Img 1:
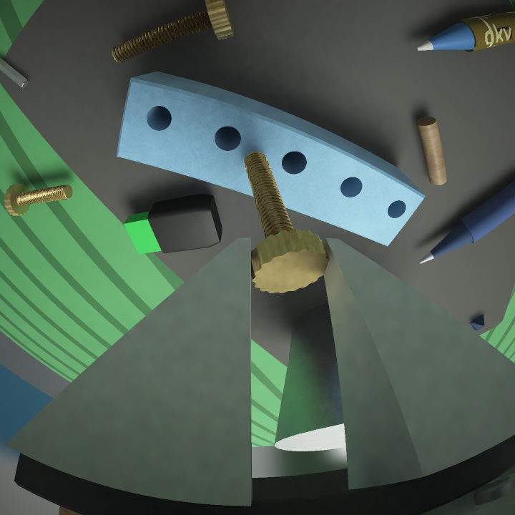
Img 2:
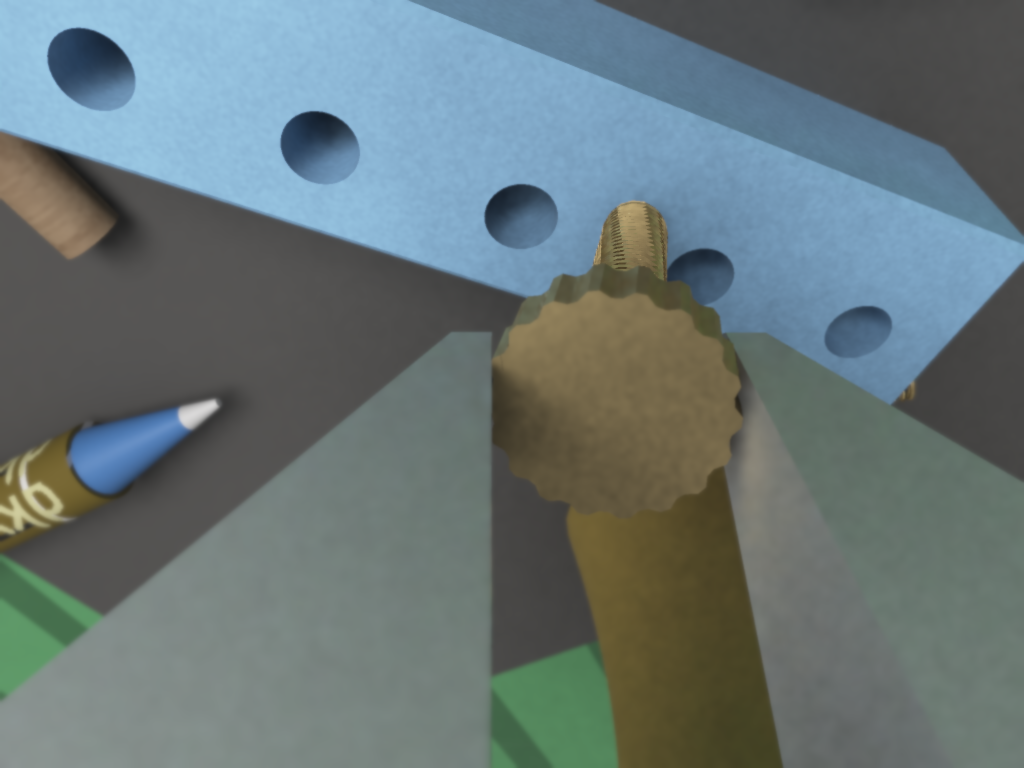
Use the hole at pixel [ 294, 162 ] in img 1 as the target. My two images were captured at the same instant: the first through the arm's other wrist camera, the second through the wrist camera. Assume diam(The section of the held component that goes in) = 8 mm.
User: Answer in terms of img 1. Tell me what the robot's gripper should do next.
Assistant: Swing the held component's back end 7.4° left and 15.9° towards the camera, pivoting on its tip. Shift the held component 13.3 mm right and 4.2 mm away from the camera. Then guide it straight in.
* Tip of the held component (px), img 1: (255, 160)
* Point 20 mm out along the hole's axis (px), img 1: (303, 188)
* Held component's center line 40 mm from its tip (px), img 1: (285, 252)
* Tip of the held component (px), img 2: (634, 231)
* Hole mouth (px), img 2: (521, 217)
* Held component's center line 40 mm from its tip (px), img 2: (615, 374)
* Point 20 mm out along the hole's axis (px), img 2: (525, 314)
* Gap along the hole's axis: 1.2 mm
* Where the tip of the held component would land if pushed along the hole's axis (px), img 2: (633, 226)
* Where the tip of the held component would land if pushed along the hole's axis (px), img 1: (255, 158)
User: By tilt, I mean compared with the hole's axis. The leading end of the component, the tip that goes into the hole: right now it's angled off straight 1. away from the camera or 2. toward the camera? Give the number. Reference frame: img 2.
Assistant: 1
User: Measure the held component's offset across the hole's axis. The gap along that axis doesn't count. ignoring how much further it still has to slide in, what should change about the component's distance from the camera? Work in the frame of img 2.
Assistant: make it closer
